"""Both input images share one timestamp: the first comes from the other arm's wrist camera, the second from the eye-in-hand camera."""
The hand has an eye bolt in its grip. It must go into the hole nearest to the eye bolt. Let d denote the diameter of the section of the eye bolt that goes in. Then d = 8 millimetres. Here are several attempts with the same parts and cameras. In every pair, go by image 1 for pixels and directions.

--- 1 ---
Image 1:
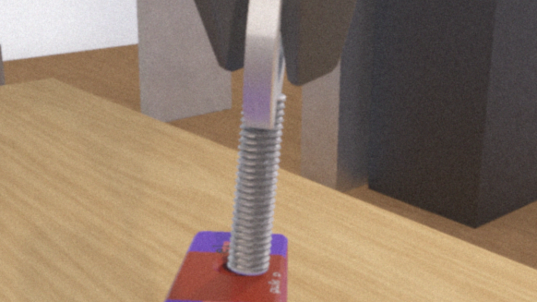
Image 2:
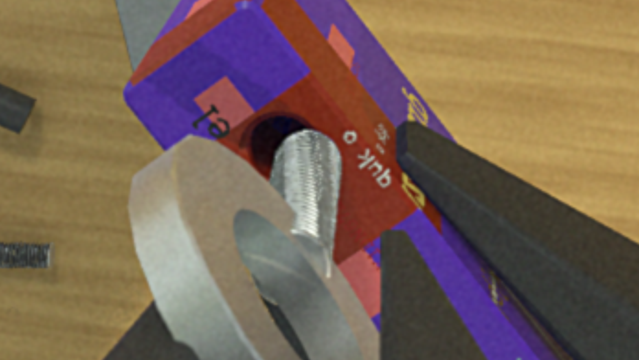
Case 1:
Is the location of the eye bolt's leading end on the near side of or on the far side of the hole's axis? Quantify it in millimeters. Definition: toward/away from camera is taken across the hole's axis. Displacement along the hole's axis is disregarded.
Near side, 3.0 mm

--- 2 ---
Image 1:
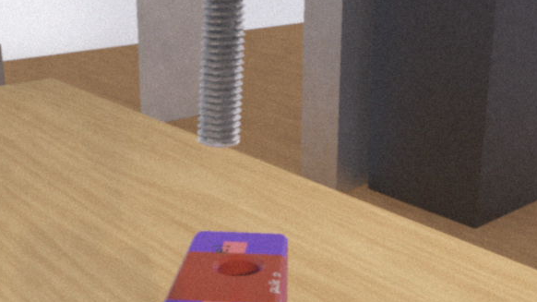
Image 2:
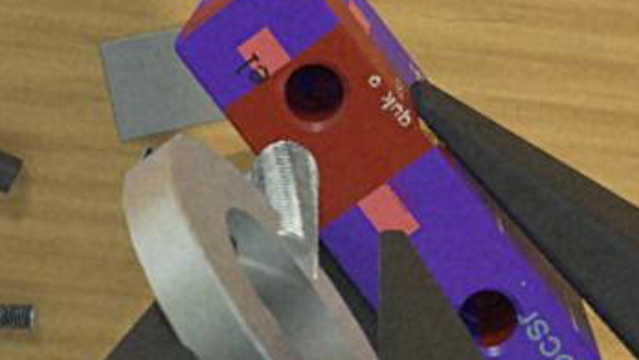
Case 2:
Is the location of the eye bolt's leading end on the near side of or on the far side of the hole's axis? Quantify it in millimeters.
Near side, 0.7 mm

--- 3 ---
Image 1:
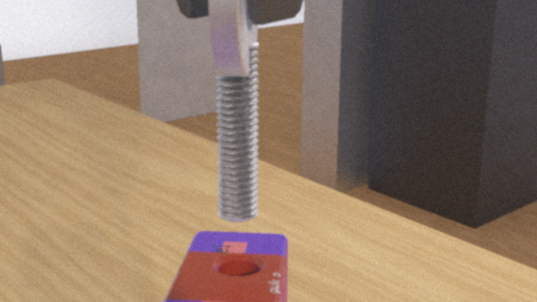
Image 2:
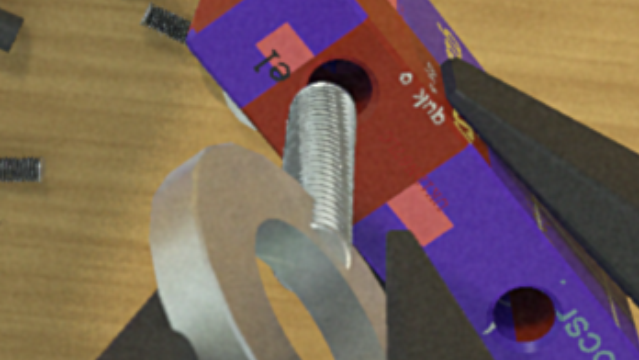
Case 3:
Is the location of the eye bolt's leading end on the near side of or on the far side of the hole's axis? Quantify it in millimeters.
Far side, 2.3 mm
